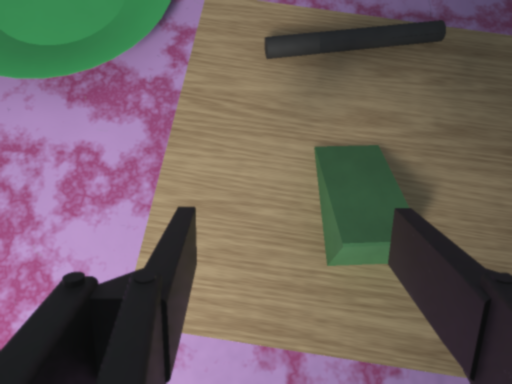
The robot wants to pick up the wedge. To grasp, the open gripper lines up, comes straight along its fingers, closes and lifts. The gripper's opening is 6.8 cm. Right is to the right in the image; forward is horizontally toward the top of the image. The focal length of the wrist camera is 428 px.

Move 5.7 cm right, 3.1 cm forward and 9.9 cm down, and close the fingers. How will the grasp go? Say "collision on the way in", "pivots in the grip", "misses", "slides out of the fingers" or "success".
success
